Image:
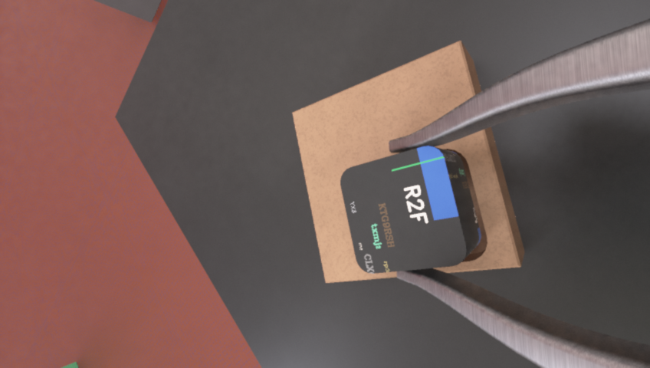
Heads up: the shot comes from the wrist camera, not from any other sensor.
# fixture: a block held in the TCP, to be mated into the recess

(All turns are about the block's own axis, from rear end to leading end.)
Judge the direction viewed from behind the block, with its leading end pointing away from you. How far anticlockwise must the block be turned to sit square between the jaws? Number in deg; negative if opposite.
-10
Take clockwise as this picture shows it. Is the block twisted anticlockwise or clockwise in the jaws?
anticlockwise
